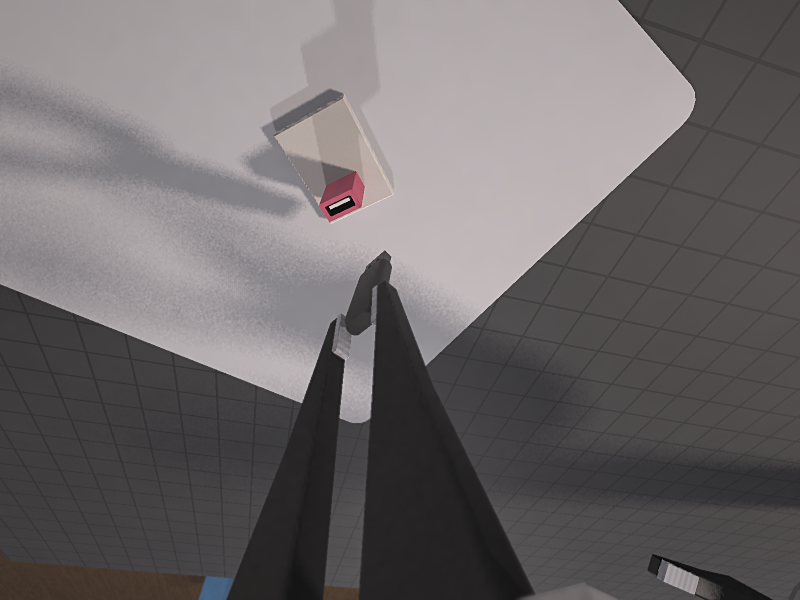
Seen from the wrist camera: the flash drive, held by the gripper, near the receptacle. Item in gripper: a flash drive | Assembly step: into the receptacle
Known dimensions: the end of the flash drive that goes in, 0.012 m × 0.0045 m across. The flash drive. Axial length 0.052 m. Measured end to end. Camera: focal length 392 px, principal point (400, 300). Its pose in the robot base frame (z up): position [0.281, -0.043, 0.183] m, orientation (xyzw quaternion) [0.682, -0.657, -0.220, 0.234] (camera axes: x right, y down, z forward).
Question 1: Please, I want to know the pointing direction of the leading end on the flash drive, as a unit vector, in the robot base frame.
[-0.15, -0.08, -0.99]

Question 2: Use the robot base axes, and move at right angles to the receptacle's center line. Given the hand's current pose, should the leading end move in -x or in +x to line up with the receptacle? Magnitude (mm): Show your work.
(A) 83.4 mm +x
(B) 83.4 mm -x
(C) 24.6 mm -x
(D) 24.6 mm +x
Move right ≈ -20.2 mm, along [-0.16, -0.99, 0.00]
Move away from the camera ≈ -21.6 mm, along [-0.99, 0.16, 0.00]
x: -20.2 × -0.16 + -21.6 × -0.99 = 24.6 mm
So: D

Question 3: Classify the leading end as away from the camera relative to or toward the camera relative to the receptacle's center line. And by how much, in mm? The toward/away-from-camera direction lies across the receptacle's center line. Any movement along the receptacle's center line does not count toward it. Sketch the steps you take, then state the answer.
Leading end at (378, 261), receptacle at (340, 206)
Gap along the axis ≈ 4.1 mm
Pushed straight in, it lands at (379, 256)
Its miss has a component of 43.4 px away from the camera
Scale that way ≈ 2.01 px/mm
Offset = 43.4 / 2.01 = 21.6 mm
So: Away, 21.6 mm

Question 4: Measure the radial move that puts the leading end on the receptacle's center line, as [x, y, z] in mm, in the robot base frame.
[24.4, 16.6, 0.0]

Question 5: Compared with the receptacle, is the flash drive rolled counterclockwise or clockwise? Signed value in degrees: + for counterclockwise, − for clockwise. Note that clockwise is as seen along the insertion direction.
18

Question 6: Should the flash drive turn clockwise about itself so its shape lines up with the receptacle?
Yes

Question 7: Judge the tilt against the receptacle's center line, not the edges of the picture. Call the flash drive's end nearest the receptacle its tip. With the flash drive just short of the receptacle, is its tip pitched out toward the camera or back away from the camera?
Back away from the camera

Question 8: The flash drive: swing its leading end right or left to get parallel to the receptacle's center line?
Left
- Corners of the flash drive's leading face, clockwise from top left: (366, 266), (384, 249), (391, 256), (372, 272)
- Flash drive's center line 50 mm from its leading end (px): (362, 319)
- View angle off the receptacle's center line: 25°
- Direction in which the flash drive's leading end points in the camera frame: [0.06, -0.48, 0.87]
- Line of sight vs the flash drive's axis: 24°
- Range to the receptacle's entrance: 17.3 cm
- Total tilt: 10°
